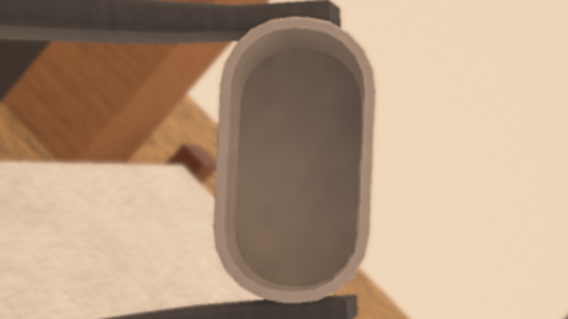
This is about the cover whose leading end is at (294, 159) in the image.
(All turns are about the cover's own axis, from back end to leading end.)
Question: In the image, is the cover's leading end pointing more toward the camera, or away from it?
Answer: Toward

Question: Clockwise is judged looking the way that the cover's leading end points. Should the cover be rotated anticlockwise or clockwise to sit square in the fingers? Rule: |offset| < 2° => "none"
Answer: Clockwise

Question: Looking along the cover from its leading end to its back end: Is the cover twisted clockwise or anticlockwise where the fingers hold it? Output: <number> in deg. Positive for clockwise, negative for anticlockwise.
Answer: +6
